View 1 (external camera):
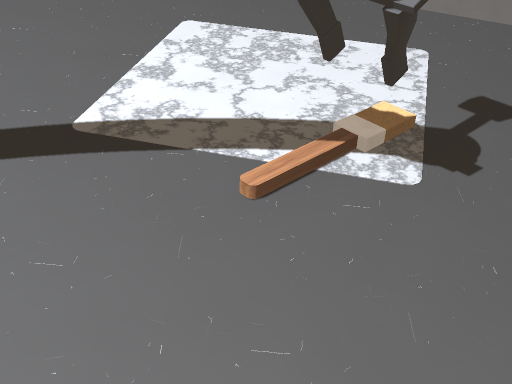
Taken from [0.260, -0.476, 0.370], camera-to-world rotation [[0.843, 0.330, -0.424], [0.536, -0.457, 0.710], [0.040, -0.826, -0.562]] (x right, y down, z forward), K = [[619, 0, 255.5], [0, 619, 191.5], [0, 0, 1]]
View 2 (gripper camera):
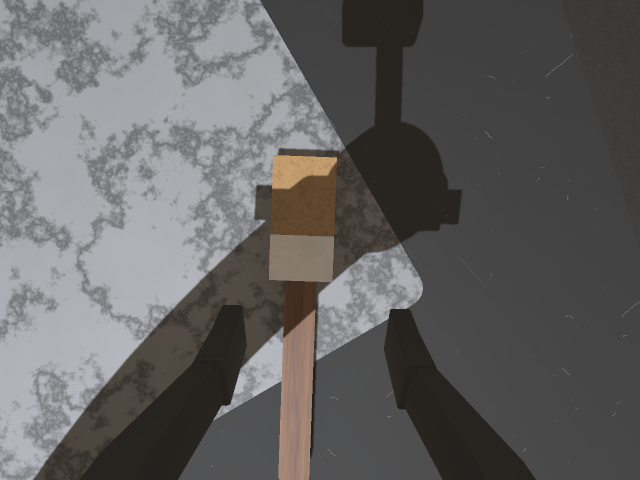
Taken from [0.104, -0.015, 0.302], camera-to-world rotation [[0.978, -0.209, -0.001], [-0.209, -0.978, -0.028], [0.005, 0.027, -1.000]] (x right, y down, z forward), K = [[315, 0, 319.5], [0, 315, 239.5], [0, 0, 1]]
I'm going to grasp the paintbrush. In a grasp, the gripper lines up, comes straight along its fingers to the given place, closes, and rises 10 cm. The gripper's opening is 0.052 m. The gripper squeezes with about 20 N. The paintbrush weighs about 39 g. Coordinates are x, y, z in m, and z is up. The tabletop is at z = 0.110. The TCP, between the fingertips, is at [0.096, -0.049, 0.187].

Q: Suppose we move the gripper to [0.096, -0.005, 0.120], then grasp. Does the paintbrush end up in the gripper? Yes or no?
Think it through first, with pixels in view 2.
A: Open fingertips: [256, 216] and [346, 218]
Their height above the table: 0.010 m
Way in: clear.
The fingers overlap it by 0.007 m from their tips.
Width at the pads: 0.035 m
Once gripped, the pads press on it head-on.
Weight: about 39 g
Center of mass: [300, 294]
The pads can hold that.
Answer: Yes

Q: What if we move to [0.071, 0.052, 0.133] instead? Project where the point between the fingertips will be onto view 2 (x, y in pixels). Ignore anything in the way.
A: [231, 120]

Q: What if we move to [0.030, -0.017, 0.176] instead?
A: [138, 276]
